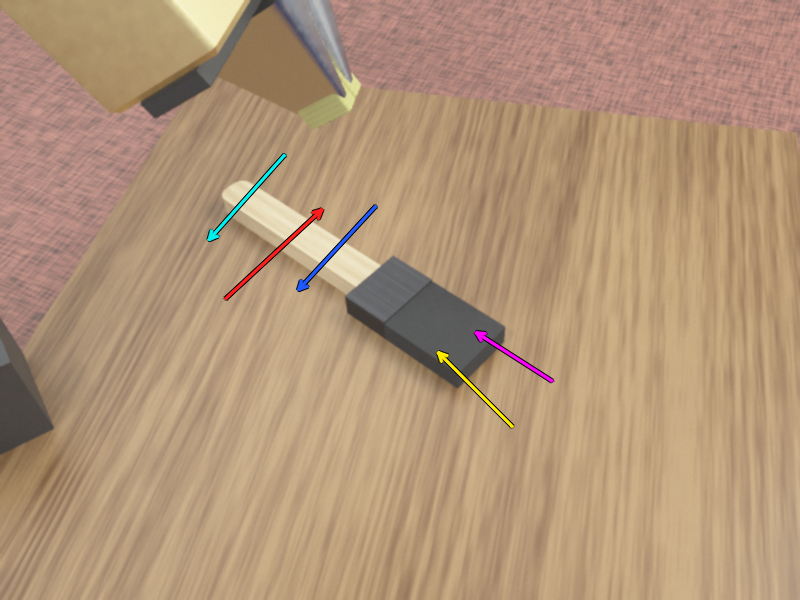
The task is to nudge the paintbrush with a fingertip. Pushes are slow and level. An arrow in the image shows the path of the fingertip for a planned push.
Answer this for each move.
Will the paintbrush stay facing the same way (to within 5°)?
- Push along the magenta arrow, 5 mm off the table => Yes
